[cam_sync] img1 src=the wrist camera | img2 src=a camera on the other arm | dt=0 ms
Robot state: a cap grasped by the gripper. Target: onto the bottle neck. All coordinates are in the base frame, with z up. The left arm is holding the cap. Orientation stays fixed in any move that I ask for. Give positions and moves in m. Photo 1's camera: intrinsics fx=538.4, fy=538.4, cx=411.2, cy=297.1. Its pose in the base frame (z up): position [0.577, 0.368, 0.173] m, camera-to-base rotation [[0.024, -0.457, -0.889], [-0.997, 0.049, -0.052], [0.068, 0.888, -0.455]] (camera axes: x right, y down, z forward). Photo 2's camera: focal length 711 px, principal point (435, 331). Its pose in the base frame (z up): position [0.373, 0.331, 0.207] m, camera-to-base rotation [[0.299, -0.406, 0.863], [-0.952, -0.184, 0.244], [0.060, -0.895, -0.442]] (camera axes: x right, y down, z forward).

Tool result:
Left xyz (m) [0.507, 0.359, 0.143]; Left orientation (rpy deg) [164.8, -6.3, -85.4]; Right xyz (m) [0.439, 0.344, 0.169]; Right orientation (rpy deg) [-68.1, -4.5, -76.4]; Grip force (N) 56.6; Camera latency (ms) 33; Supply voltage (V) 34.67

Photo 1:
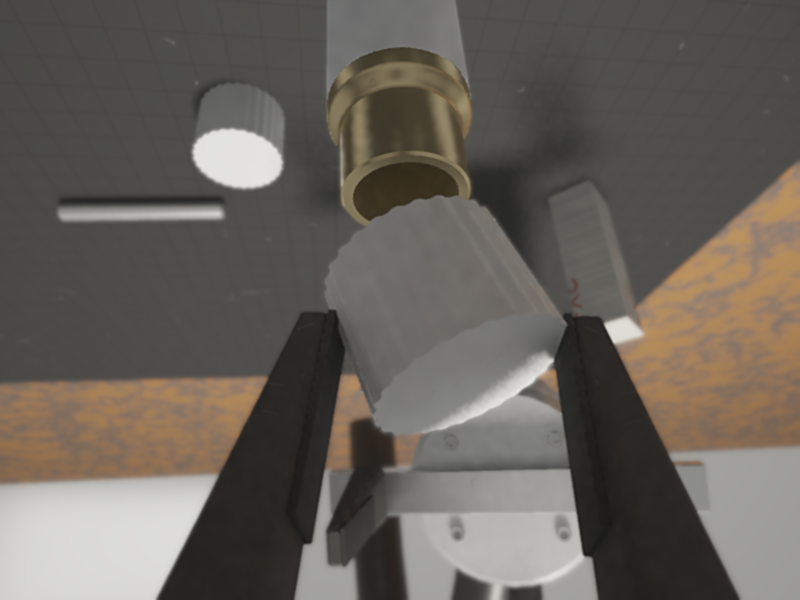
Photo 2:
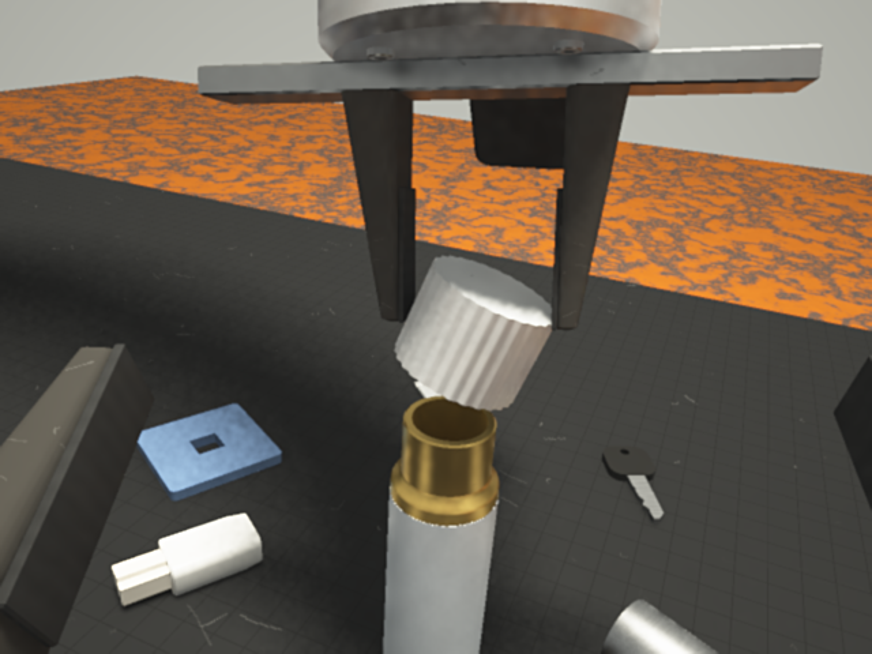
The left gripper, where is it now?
[0.507, 0.359, 0.143]

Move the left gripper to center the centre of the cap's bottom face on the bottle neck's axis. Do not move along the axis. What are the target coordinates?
[0.507, 0.359, 0.143]
